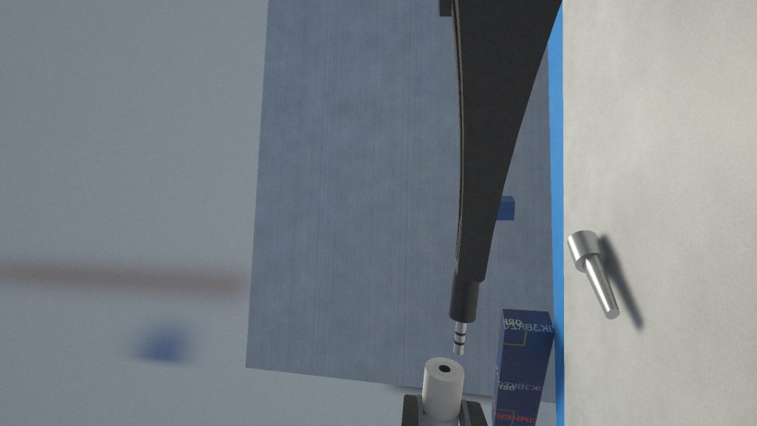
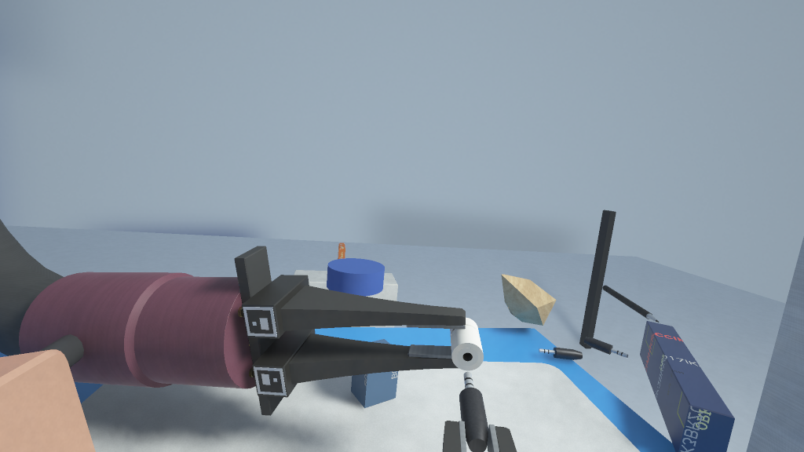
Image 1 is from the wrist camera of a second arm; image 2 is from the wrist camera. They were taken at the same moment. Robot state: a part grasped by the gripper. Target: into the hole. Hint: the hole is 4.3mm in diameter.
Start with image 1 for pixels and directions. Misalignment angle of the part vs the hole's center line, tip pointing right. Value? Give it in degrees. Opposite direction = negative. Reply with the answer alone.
0.4
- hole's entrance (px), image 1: (444, 368)
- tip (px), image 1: (458, 353)
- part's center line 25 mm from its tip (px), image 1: (465, 286)
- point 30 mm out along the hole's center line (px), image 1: (453, 289)
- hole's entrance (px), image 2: (467, 356)
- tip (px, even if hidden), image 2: (467, 374)
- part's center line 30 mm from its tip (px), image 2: (475, 429)
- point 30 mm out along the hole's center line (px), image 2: (474, 406)
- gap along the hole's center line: 7 mm
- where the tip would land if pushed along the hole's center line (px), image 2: (466, 364)
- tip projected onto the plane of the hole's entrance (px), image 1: (456, 371)
